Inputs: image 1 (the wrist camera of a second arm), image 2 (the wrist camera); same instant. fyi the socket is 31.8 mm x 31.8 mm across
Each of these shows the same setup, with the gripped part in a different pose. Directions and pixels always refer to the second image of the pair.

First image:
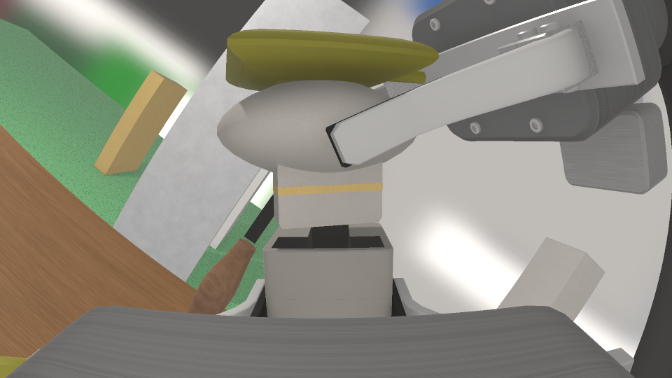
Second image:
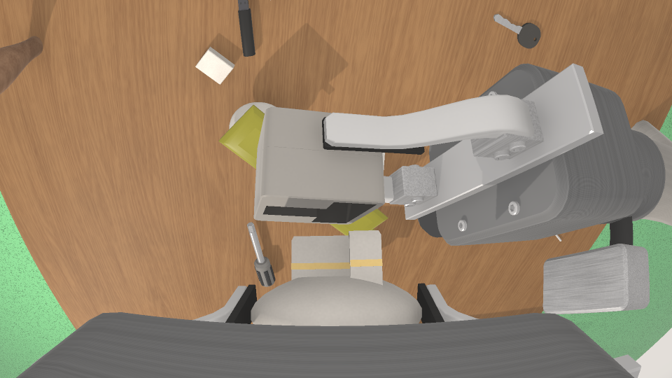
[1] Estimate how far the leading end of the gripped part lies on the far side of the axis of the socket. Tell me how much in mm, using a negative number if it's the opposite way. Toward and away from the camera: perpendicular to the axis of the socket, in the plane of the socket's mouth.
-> 4.4

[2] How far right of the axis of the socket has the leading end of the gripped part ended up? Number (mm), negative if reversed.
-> 7.2

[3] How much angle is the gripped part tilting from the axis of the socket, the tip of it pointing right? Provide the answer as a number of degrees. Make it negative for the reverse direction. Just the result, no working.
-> 0
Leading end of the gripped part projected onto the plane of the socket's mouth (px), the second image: x=335, y=215
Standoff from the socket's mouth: 7.5 mm

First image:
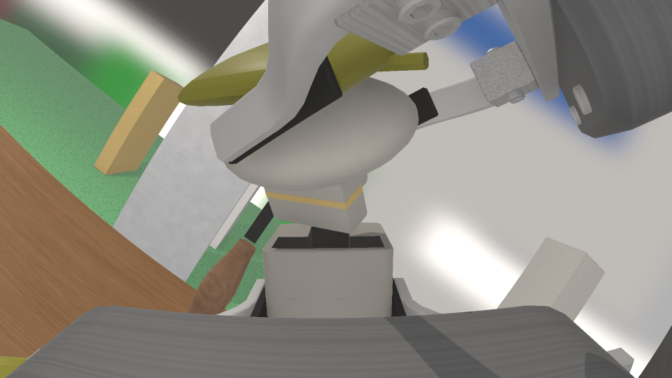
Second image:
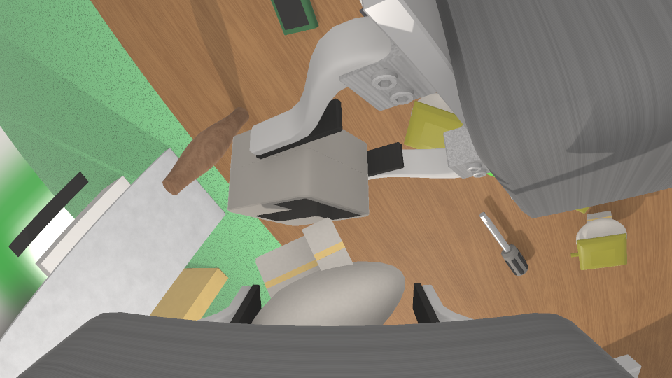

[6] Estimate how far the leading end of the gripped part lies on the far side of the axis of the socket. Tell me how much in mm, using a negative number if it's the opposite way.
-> -1.6

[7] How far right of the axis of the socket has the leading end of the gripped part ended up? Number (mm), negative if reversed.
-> -1.5

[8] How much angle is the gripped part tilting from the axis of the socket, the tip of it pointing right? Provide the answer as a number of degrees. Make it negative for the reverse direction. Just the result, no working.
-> -25
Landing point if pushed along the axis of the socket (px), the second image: x=294, y=212
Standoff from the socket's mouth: 10.6 mm

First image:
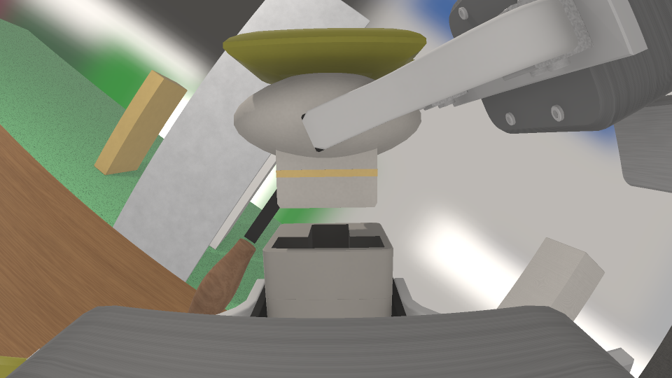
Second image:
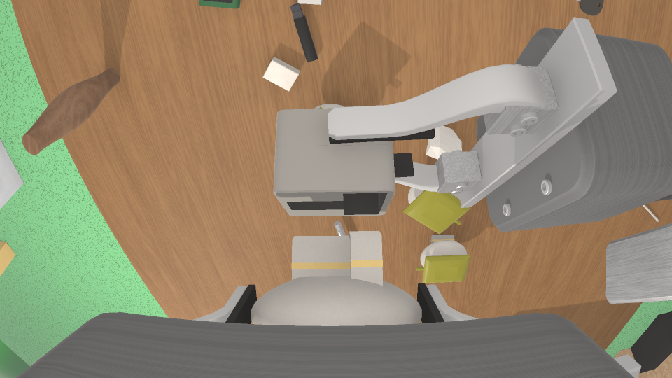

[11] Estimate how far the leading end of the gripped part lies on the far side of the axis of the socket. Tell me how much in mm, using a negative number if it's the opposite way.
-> 0.0

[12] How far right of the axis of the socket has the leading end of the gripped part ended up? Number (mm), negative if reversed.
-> 0.0

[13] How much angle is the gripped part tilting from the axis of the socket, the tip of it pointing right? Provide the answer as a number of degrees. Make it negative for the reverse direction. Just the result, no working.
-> 0
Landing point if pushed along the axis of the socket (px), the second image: x=335, y=205
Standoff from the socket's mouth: 10.9 mm
